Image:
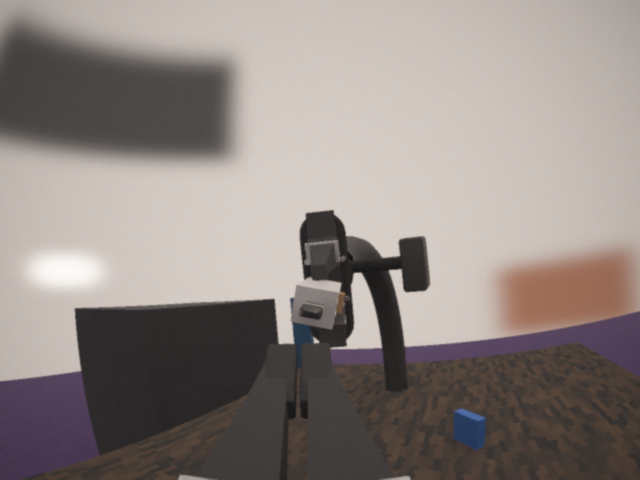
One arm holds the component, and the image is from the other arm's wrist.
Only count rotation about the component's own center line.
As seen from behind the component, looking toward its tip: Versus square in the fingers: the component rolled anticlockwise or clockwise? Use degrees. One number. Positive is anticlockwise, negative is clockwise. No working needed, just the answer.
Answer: 15
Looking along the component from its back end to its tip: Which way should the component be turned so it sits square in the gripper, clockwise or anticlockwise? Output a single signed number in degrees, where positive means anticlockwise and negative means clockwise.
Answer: -15
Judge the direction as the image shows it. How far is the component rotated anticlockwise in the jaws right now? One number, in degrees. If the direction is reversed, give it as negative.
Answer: -15
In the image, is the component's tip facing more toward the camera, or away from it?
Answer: Toward
